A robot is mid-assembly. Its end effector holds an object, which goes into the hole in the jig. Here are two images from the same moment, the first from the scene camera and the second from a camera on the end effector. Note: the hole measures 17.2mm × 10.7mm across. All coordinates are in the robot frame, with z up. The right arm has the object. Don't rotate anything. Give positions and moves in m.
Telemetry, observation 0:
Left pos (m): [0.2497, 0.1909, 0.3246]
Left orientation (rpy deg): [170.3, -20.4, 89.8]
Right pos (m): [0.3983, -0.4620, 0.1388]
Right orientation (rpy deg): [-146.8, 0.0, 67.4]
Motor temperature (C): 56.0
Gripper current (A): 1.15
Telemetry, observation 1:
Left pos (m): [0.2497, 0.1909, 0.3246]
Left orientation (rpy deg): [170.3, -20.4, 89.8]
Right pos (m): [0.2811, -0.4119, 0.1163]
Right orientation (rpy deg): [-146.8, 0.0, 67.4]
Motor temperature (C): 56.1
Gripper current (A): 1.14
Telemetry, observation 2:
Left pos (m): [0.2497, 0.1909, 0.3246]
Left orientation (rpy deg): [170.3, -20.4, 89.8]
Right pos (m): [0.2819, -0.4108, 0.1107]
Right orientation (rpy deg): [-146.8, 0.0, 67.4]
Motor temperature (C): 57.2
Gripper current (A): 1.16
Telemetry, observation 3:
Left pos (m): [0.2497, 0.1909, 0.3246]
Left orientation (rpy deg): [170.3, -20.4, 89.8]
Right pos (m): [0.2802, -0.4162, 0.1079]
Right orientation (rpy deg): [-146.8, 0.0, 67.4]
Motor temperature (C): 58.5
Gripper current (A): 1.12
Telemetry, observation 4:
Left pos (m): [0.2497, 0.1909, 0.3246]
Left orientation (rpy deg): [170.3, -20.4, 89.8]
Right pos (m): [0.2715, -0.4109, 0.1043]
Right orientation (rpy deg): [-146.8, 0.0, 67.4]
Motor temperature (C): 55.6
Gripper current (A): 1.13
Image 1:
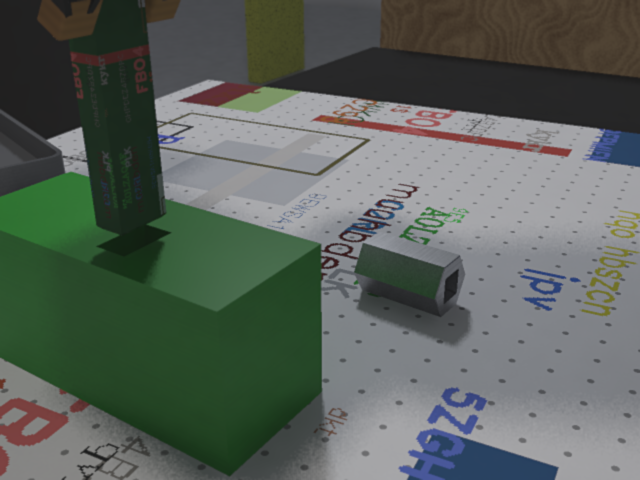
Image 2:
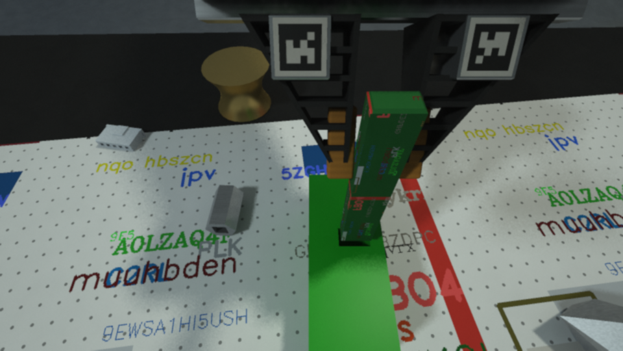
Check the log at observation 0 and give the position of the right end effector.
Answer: [0.3983, -0.4620, 0.1388]
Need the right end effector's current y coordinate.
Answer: -0.4109
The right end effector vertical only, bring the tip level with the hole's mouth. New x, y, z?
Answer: [0.2715, -0.4109, 0.0995]
